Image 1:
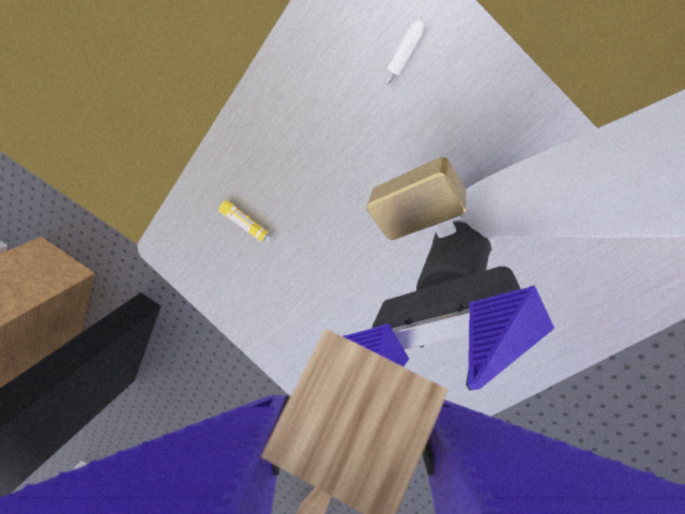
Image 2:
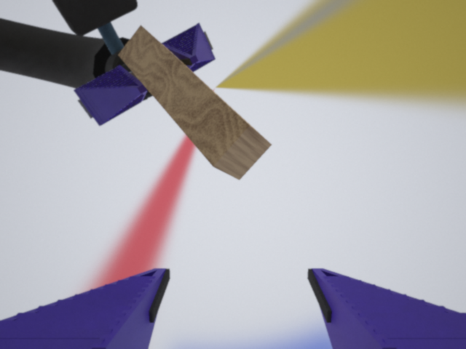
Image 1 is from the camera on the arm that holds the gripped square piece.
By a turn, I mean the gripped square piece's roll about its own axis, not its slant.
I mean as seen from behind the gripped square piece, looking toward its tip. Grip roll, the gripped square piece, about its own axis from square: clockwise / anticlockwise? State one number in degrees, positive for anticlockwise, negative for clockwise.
-26.2
